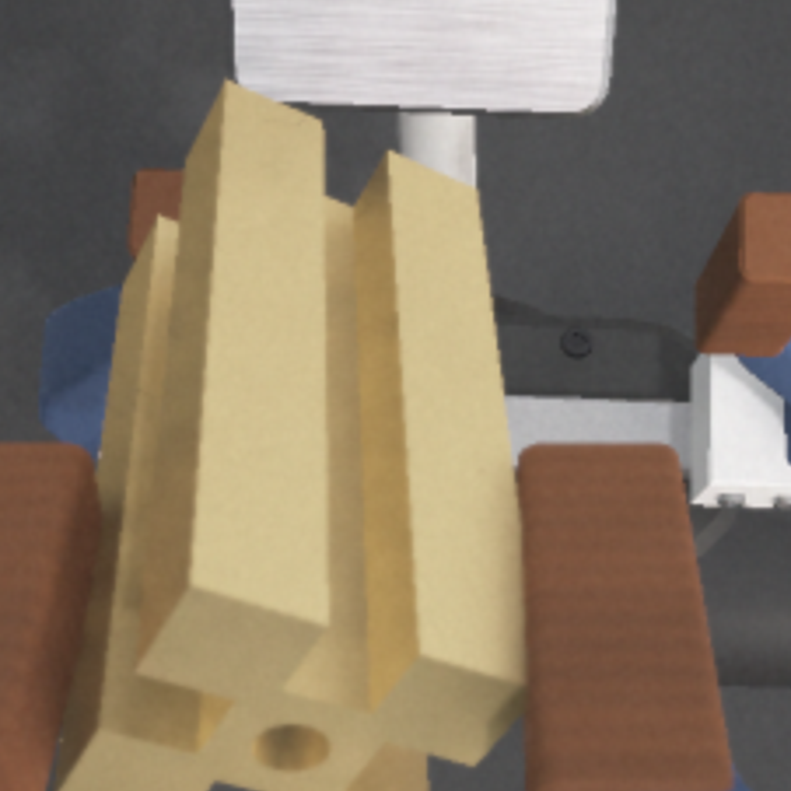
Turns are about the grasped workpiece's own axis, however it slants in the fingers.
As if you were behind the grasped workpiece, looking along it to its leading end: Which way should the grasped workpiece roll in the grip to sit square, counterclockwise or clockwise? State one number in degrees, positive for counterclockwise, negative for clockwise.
29
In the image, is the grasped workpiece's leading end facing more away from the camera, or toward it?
away
